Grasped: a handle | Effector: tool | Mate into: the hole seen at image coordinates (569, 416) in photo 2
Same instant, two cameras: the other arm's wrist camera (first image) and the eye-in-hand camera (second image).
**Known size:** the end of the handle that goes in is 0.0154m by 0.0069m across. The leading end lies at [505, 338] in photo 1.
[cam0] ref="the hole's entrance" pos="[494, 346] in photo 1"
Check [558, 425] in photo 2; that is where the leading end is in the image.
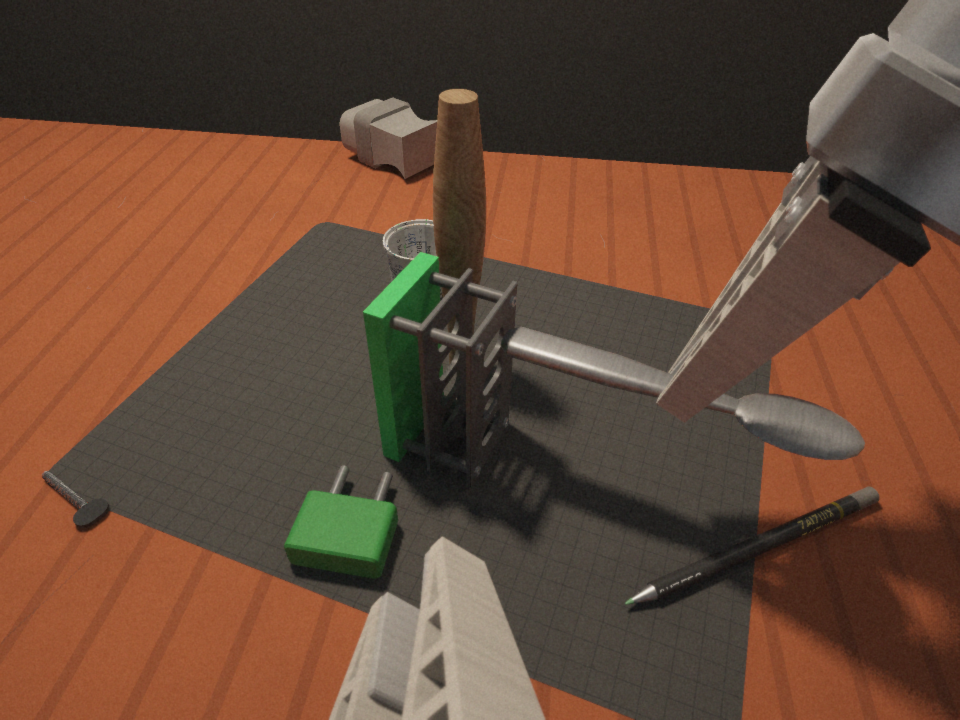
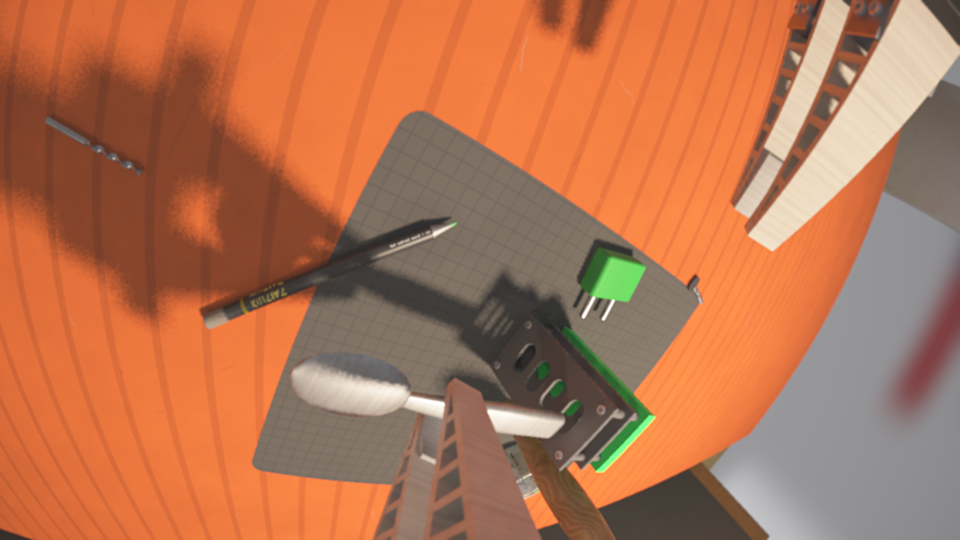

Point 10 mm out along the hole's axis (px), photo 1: [518, 354]
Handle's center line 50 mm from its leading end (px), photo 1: [630, 375]
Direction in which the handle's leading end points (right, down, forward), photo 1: [-0.91, -0.28, 0.30]
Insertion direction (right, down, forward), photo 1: [-0.91, -0.30, 0.30]
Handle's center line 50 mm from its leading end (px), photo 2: [484, 414]
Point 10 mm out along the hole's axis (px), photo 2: [557, 414]
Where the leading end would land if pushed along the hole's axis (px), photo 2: [560, 426]
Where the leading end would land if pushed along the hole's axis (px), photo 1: [501, 337]
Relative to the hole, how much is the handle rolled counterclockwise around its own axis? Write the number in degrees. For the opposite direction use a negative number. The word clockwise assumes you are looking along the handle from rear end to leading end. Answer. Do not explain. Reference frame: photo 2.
-2
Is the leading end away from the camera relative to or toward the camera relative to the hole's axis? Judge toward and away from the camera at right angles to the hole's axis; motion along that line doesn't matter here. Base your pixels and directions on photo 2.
Away
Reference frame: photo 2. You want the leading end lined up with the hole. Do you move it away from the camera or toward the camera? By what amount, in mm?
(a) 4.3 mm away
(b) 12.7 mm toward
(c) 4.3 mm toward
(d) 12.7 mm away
c
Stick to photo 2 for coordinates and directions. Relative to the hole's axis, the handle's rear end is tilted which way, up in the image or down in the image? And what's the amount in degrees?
Down, 1 degree
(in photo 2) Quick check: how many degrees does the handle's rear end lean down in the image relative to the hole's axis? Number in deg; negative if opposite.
1
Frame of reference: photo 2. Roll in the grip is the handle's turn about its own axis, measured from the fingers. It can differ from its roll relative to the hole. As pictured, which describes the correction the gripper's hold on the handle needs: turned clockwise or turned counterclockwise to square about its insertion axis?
It needs to be turned clockwise.
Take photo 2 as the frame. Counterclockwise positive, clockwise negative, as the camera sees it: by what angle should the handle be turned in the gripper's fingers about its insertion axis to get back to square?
-9°
